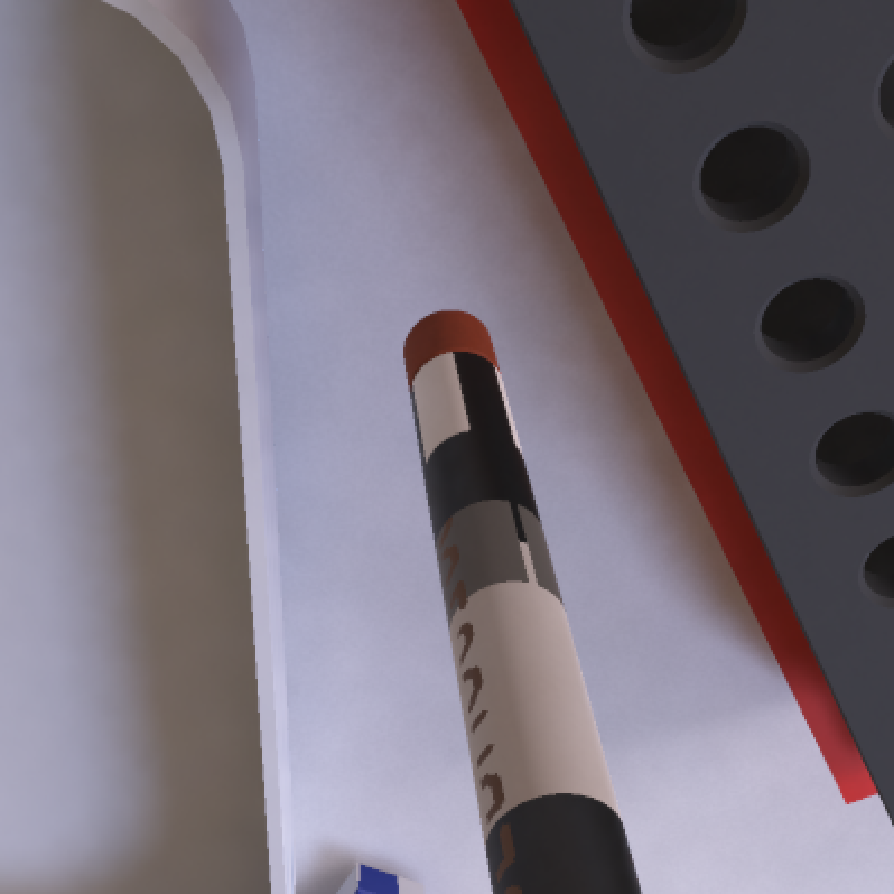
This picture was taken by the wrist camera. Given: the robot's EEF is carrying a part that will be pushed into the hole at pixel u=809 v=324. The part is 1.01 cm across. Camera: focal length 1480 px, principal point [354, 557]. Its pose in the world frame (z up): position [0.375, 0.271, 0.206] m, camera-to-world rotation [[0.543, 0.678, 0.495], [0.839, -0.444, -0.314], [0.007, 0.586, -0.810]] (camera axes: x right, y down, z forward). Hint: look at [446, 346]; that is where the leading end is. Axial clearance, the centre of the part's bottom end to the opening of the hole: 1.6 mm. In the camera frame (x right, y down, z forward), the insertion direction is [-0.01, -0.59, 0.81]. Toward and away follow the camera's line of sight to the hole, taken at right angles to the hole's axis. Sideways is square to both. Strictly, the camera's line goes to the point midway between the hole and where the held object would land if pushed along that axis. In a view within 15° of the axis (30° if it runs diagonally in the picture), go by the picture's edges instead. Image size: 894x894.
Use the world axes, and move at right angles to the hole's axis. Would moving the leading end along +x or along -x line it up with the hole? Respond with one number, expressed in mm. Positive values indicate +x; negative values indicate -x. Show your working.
Move right ≈ 39.0 mm, along [0.18, 0.98, 0.00]
Move to the far side ≈ 14.2 mm, along [0.98, -0.18, 0.00]
x: 39.0 × 0.18 + 14.2 × 0.98 = 20.9 mm
So: 20.9

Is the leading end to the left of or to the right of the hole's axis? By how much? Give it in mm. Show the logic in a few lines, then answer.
Leading end at [446, 346], hole at [809, 324]
Gap along the axis ≈ 1.6 mm
Pushed straight in, it lands at [446, 339]
Its miss has a component of 349.5 px left
Scale that way ≈ 8.95 px/mm
Offset = 349.5 / 8.95 = 39.1 mm
So: left, 39.1 mm

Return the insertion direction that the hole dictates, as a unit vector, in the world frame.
[0.00, 0.00, -1.00]

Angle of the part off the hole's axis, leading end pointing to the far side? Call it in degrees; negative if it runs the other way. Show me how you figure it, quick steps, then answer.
If it were straight, the part would be seen about 28° from end-on
It's seen about 28° from end-on
Its tail end leans 28 - 28 = 0°
So: 0

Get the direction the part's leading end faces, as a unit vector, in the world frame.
[-0.02, -0.04, -1.00]

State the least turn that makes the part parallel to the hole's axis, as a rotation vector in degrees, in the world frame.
[2, -1, 0]

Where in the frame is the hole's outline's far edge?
[819, 362]

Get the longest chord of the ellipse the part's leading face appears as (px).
71 px

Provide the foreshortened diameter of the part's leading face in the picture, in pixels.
62 px

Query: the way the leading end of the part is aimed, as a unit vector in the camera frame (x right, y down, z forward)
[-0.05, -0.59, 0.81]
